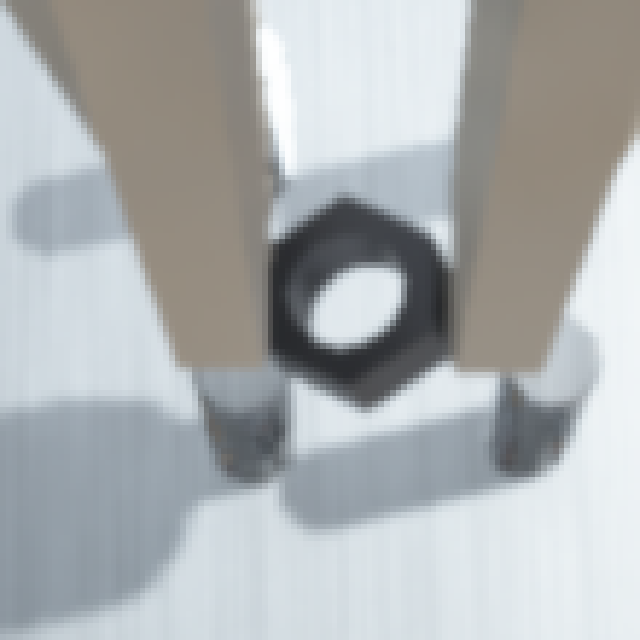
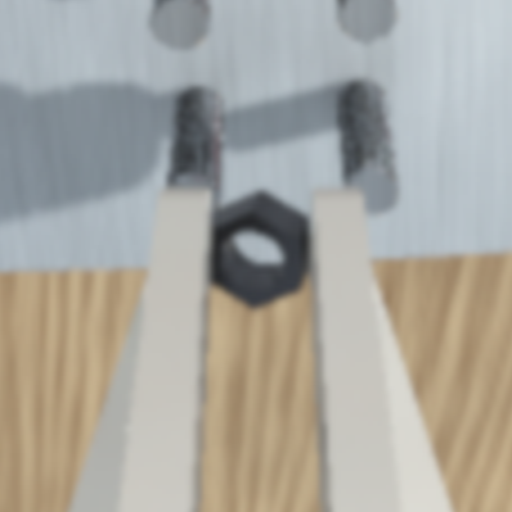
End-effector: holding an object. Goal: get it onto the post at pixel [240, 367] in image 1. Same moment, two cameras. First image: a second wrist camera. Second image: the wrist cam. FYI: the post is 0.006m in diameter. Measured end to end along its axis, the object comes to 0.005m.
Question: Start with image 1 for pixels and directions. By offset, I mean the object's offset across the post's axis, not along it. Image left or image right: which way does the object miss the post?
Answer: Image right
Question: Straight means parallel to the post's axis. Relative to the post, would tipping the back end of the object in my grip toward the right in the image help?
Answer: Yes
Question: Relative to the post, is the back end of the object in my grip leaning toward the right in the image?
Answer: No
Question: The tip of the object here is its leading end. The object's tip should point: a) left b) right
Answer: a
